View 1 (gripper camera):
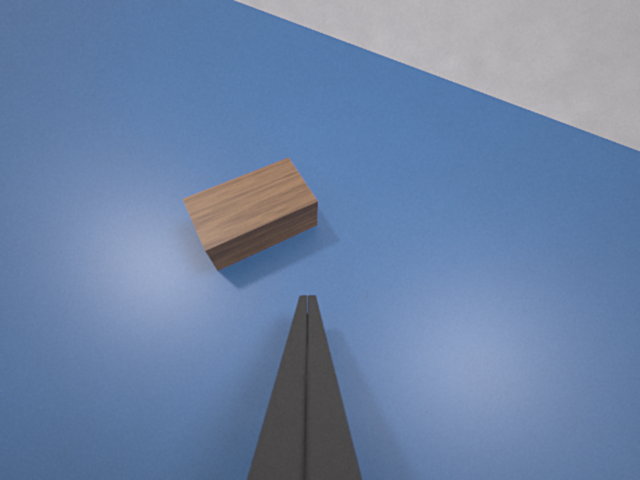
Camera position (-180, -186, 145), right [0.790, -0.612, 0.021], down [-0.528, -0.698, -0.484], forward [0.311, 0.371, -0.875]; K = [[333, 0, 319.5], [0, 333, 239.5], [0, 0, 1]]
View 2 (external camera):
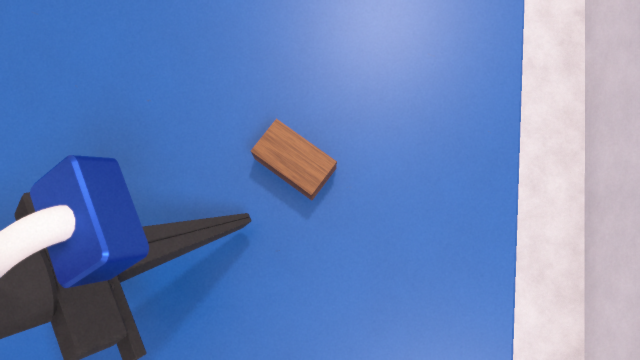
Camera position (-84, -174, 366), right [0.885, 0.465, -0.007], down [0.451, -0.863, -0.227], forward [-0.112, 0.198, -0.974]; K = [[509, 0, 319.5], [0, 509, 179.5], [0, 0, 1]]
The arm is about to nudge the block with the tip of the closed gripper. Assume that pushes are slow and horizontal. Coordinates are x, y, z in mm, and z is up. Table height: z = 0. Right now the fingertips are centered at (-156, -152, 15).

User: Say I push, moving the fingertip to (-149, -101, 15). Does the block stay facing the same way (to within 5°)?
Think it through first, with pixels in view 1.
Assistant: The push goes from (307, 307) to (254, 212).
In view 1, it goes mostly up.
The center of mass is at (253, 212). Projected to the push's height, it's at (252, 207).
The push's line passes through the center of mass.
Pushing up, through the center of mass, slides it with almost no turn.
Answer: Yes

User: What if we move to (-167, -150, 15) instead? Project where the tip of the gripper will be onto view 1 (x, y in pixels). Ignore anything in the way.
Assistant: (283, 319)

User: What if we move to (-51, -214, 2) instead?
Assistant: (568, 284)
